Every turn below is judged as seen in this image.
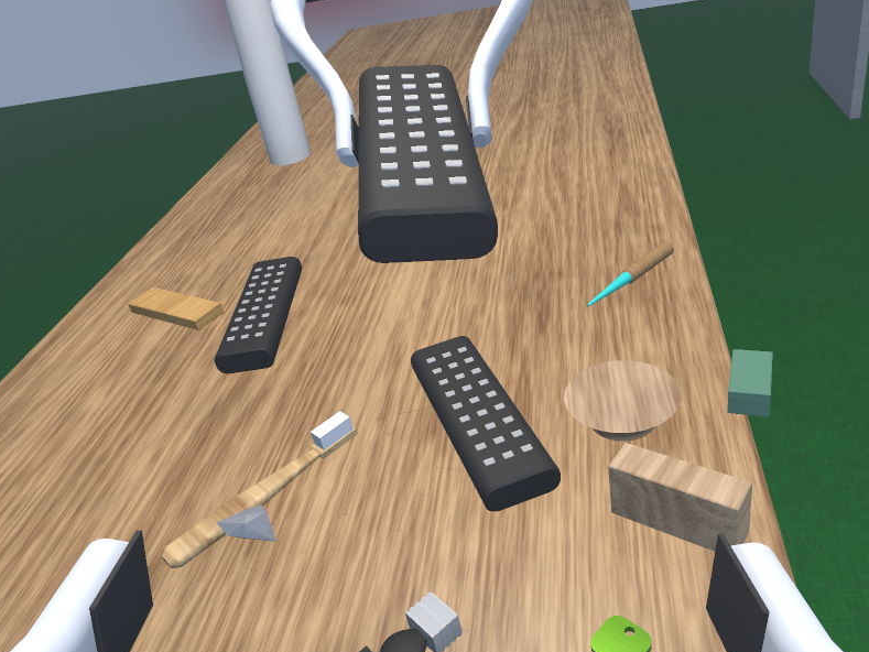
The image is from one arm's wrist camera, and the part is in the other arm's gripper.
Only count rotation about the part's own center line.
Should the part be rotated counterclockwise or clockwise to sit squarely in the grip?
counterclockwise
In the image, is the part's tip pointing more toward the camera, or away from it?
toward
